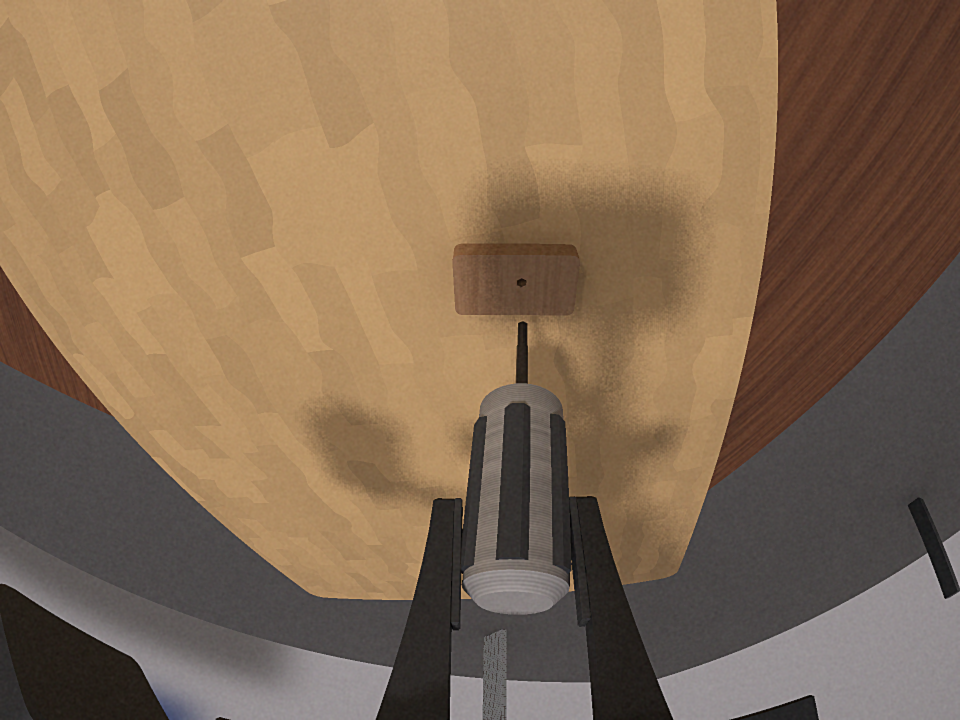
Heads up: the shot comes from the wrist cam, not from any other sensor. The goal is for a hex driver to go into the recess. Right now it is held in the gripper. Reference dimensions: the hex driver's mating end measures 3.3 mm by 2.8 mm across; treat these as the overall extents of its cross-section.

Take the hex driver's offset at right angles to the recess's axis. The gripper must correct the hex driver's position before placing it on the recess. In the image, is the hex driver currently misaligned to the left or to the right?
To the left
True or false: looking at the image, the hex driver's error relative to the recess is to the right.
False
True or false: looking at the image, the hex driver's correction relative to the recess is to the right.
True
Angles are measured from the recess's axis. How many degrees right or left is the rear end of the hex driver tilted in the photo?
3.2° left.
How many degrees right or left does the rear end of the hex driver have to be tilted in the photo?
3.2° right.
